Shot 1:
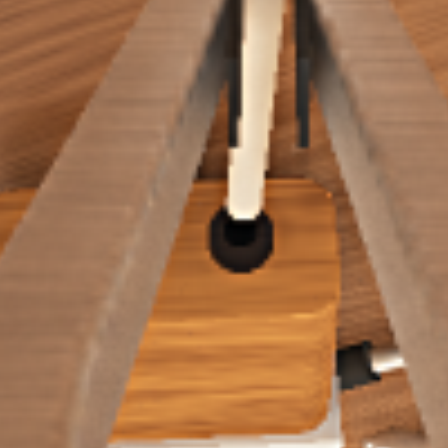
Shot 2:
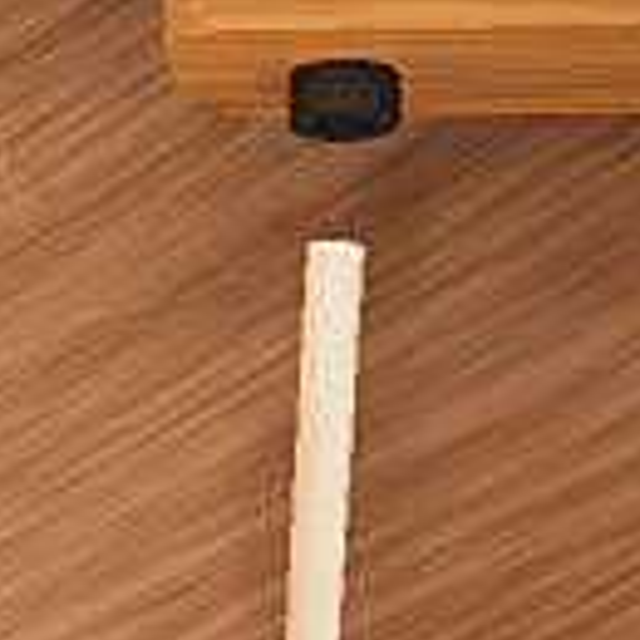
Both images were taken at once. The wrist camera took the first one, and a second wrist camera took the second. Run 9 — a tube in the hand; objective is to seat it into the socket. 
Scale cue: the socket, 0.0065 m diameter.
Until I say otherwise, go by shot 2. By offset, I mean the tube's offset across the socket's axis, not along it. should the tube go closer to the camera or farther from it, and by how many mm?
farther from the camera, 2 mm
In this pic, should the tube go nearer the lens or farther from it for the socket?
Farther
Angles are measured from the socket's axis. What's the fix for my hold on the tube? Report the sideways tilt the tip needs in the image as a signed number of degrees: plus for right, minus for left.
-3°
